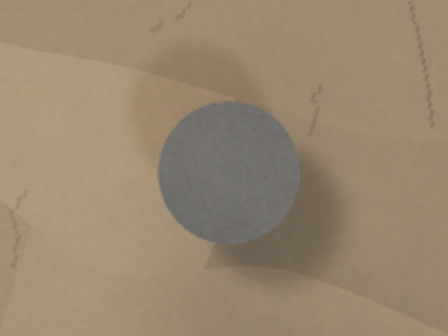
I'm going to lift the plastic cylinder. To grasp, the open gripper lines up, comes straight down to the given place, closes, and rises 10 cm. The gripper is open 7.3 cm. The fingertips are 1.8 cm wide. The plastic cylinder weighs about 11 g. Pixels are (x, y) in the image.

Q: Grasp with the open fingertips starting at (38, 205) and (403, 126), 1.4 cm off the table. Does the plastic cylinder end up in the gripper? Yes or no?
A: Yes
